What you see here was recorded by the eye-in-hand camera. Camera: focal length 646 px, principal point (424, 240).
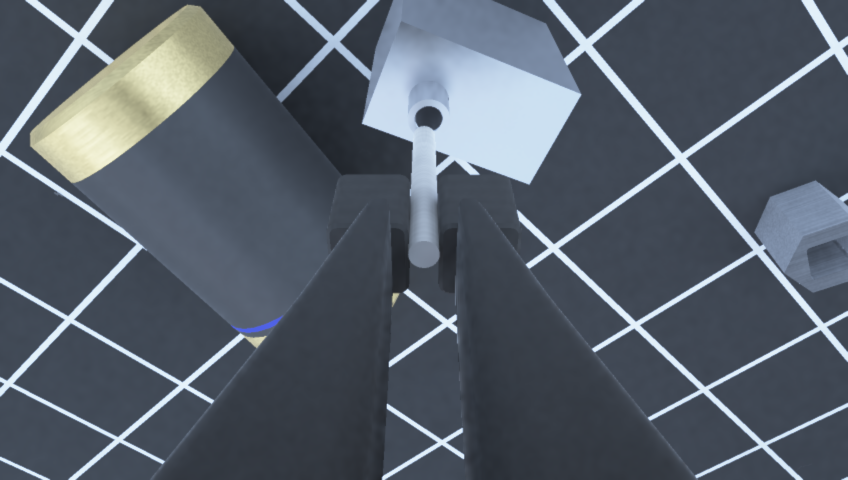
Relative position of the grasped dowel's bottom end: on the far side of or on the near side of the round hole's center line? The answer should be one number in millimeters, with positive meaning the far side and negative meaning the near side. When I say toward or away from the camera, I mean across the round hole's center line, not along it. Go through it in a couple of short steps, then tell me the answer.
Tip at (424, 136), round hole at (428, 119)
Gap along the axis ≈ 2.7 mm
Pushed straight in, it lands at (424, 130)
Its miss has a component of 11.0 px to the far side
Scale that way ≈ 4.62 px/mm
Offset = 11.0 / 4.62 = 2.4 mm
=> 2.4

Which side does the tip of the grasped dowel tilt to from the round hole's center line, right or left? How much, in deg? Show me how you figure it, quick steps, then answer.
Tip at (424, 136)
30 mm back along its center line: (424, 204)
If it were straight, that would be at (424, 221)
The difference has a component of 0.0 px right
At about 6.36 px/mm, that's 0.0 / 6.36 = 0.0 mm
Its back end leans asin(0.0 / 30) = 0° that way
=> 0 deg

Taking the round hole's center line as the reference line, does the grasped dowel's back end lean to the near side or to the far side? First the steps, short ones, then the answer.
If it were straight, the grasped dowel would be seen about 26° from end-on
It's seen about 21° from end-on
Its back end leans 26 - 21 = 5° to the near side, so its tip points to the far side
=> near side
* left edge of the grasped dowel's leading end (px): (413, 136)
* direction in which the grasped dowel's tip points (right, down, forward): [0.00, -0.49, 0.87]
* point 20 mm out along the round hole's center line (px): (429, 168)
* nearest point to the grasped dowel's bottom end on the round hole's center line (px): (428, 125)
